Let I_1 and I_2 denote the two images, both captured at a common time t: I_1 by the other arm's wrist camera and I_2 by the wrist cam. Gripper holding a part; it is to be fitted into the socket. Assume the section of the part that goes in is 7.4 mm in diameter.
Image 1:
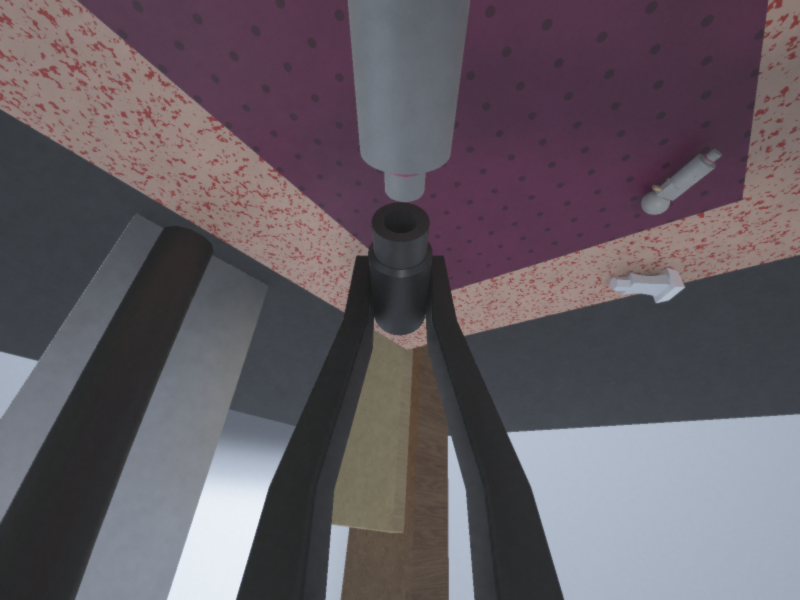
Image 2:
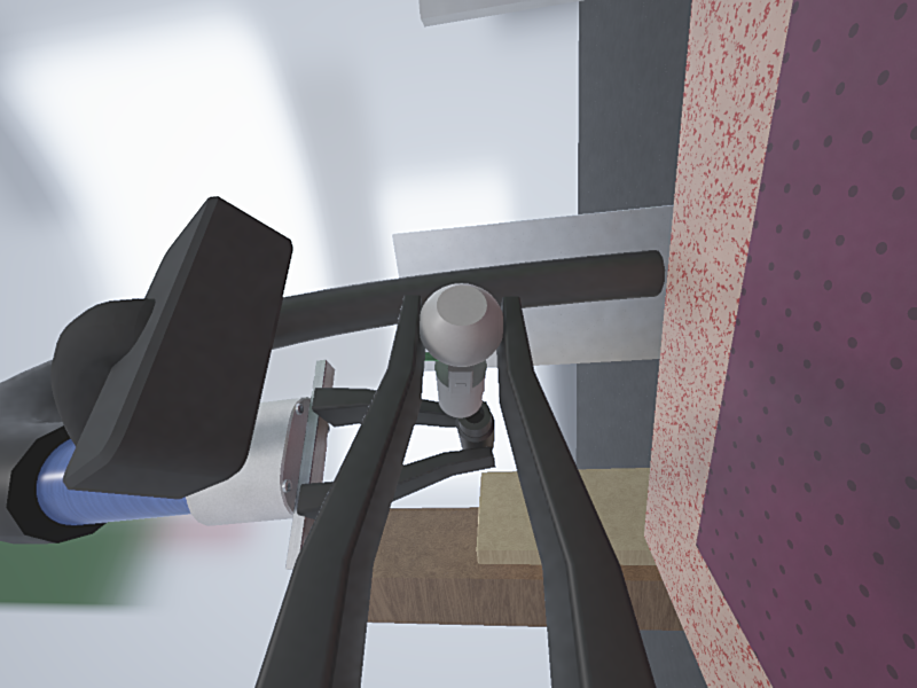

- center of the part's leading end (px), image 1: (404, 191)
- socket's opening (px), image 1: (400, 221)
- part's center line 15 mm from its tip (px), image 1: (406, 105)
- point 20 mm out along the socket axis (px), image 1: (401, 134)
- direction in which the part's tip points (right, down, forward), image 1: [-0.01, 0.64, 0.77]
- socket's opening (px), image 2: (474, 413)
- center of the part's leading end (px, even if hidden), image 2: (460, 404)
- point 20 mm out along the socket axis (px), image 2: (472, 392)
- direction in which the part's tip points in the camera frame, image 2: [0.00, 0.51, 0.86]
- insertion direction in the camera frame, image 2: [0.07, 0.51, 0.86]
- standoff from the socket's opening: 11.6 mm
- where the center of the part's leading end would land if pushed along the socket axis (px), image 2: (462, 416)
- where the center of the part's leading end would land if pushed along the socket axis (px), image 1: (403, 235)

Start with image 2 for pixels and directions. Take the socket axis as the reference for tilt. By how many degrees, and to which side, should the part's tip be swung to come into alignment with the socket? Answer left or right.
4.4 degrees, right

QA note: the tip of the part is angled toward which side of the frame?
Left
